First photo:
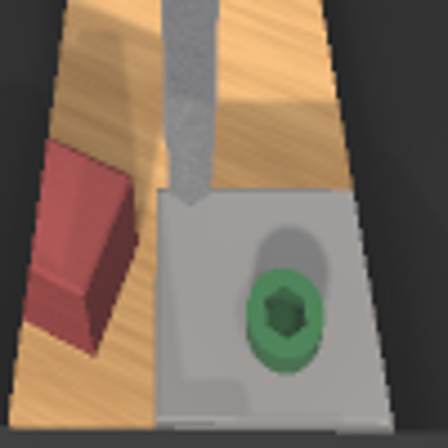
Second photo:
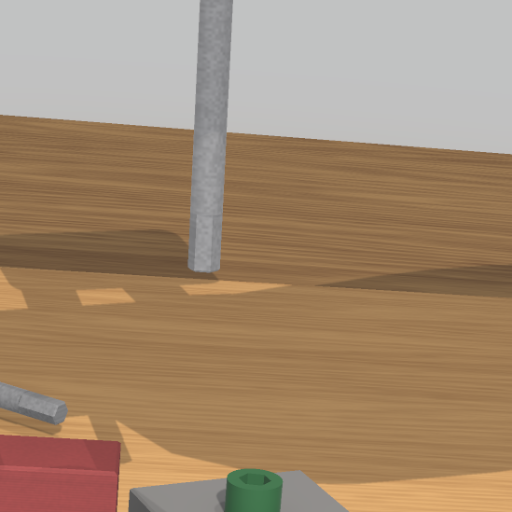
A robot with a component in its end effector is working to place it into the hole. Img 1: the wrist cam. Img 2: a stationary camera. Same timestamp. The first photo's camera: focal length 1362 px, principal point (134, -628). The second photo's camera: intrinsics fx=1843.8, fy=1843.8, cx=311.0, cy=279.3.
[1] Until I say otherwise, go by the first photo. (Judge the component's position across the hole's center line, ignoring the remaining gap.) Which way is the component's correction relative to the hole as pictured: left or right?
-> Right

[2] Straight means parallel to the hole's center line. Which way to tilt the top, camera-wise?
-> Toward the camera.

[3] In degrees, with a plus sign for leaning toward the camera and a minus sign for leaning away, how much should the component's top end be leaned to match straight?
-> +5°

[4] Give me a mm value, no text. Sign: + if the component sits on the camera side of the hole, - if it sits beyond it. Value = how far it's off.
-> -0.9

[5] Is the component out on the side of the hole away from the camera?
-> Yes
